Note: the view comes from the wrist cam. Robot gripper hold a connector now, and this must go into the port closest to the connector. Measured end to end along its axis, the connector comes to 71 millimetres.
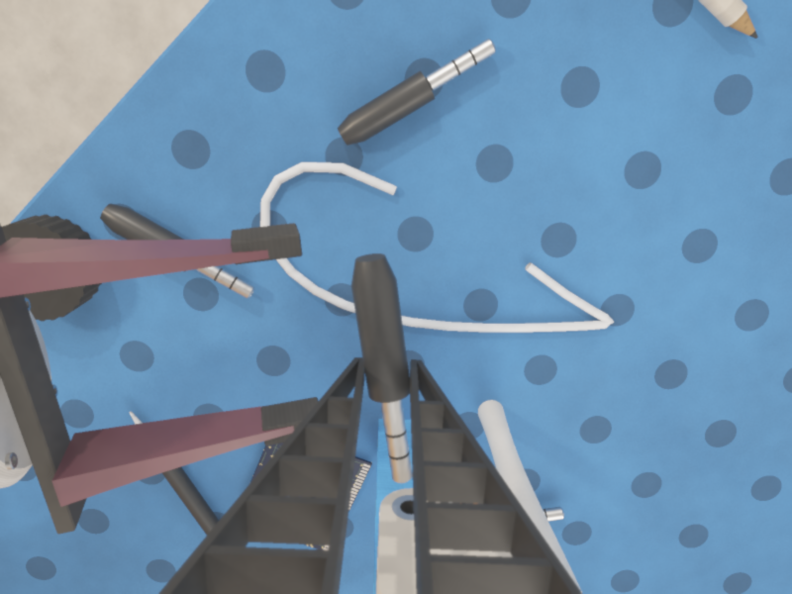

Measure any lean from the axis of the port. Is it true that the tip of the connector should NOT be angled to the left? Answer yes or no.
no
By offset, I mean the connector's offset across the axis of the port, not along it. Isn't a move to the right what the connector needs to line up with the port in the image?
Yes
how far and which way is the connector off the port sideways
3 mm left
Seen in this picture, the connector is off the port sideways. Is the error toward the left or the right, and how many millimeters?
Toward the left, 3 mm
